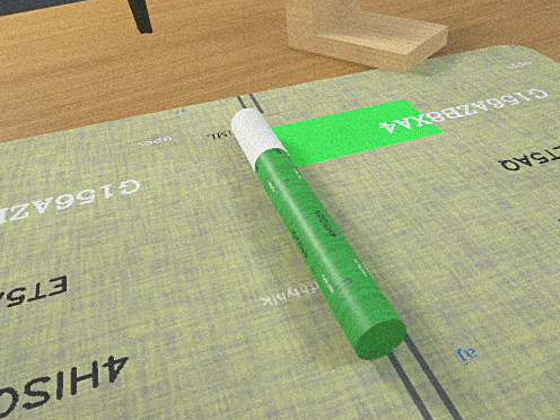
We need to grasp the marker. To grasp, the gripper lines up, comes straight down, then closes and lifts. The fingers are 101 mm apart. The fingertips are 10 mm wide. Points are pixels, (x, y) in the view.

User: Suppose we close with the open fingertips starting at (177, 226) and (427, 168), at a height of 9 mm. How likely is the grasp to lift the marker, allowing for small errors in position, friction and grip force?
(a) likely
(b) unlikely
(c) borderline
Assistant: c
